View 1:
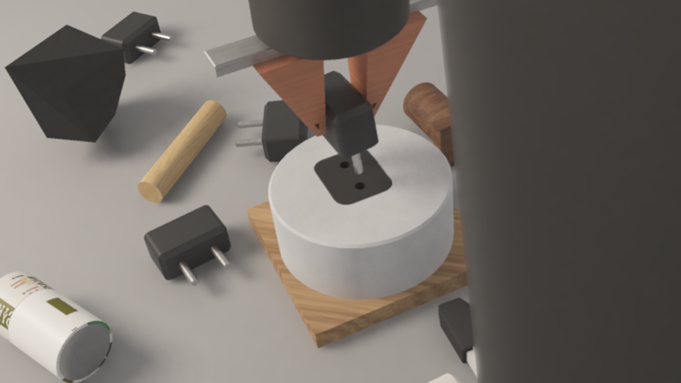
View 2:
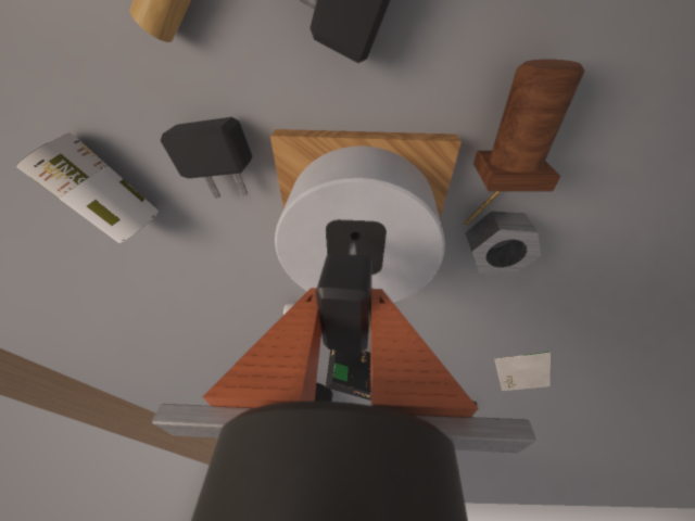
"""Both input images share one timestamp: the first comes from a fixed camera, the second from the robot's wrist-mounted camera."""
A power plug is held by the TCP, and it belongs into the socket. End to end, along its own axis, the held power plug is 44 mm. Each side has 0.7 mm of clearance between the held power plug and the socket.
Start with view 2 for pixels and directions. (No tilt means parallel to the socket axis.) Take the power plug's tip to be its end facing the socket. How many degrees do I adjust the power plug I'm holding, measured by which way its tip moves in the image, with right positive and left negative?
-3°
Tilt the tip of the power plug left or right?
Left
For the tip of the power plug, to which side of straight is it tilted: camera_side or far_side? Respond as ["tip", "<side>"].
["tip", "far_side"]
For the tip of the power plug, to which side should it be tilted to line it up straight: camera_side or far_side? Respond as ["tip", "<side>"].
["tip", "camera_side"]
